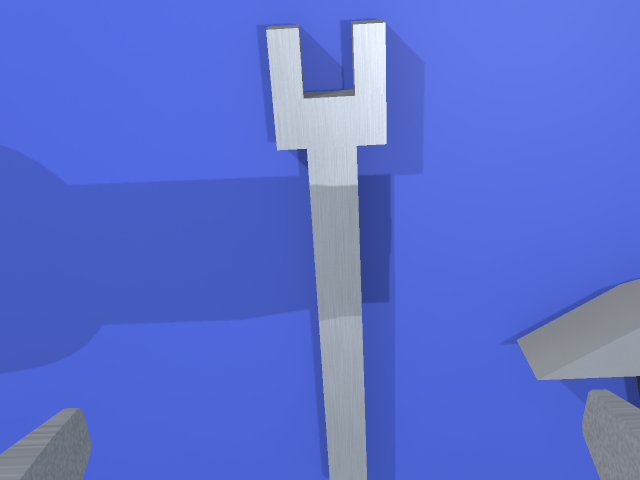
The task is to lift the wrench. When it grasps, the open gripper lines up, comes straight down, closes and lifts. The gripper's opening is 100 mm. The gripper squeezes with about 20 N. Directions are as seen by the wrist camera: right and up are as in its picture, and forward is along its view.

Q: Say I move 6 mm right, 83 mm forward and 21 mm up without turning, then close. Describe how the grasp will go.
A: It's held firmly, and lifts cleanly.
